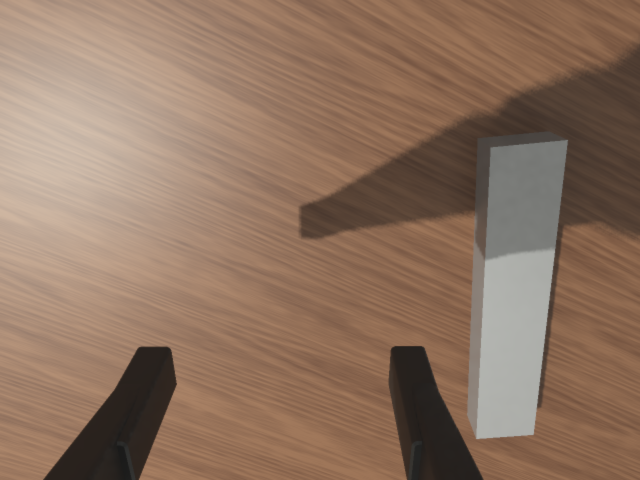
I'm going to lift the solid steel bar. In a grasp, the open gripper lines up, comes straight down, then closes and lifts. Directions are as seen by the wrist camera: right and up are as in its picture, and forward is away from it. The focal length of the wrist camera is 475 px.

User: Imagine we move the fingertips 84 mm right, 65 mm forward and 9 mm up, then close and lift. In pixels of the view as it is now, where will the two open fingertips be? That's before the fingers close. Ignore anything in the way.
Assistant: (435, 300) and (576, 300)

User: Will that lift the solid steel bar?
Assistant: Yes

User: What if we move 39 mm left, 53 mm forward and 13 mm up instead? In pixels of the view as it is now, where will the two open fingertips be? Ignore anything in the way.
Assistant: (112, 293) and (262, 293)

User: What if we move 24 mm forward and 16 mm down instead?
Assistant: (198, 396) and (378, 396)

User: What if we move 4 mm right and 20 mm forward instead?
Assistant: (206, 349) and (392, 348)

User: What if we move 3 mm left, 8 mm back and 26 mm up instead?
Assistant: (152, 267) and (382, 266)

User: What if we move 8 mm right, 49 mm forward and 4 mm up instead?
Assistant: (239, 320) and (392, 320)

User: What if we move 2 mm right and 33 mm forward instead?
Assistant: (209, 339) and (379, 339)

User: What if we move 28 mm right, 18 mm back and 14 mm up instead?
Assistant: (277, 325) and (528, 324)
